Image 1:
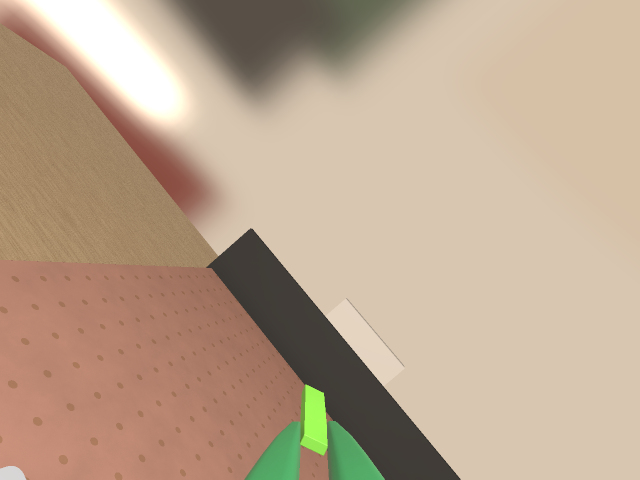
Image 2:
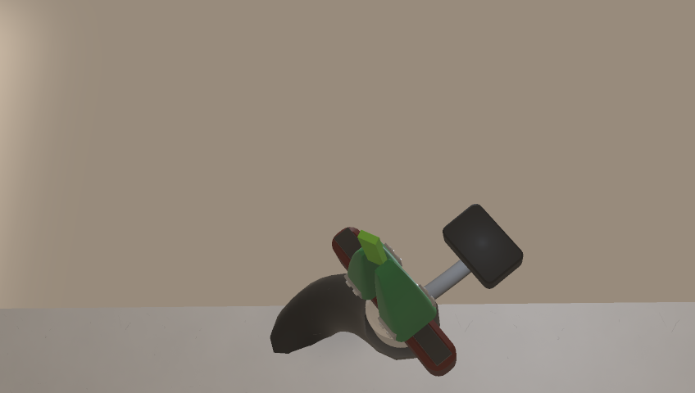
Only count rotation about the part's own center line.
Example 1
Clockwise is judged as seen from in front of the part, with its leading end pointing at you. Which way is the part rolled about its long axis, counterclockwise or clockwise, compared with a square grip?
counterclockwise
